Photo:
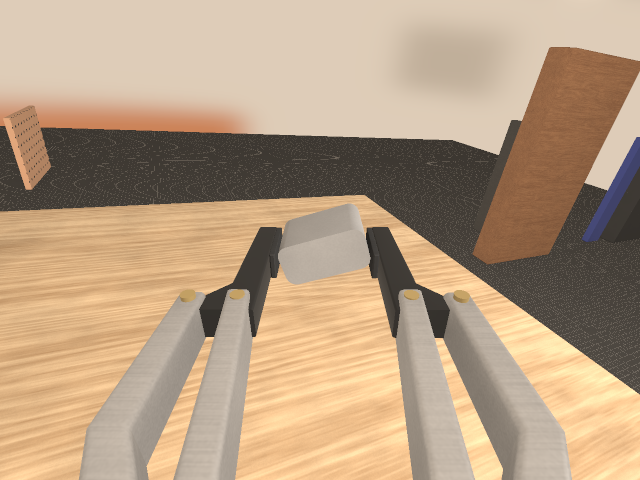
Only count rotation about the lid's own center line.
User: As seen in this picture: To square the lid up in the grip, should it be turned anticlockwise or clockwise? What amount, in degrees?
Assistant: Clockwise, 17 degrees

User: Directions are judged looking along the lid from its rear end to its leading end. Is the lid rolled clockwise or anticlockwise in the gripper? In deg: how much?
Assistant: Anticlockwise, 17 degrees

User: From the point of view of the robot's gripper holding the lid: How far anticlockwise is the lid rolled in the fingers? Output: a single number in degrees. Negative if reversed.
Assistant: 17

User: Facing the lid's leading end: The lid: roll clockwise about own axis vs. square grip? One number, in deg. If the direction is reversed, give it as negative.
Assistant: 17

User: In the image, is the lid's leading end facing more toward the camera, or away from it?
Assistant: Away
